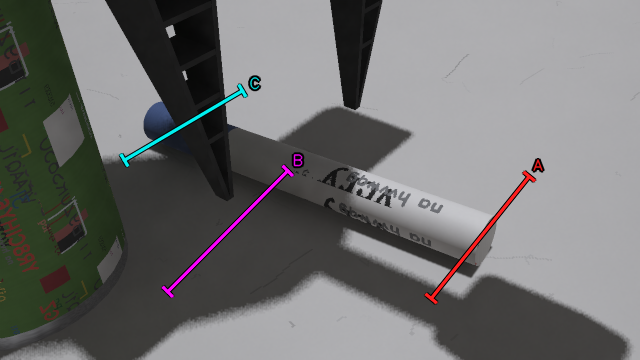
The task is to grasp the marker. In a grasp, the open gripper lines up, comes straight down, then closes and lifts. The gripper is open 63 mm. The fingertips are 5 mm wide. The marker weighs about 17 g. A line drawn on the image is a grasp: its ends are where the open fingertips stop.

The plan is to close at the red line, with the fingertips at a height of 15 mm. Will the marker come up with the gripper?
No.
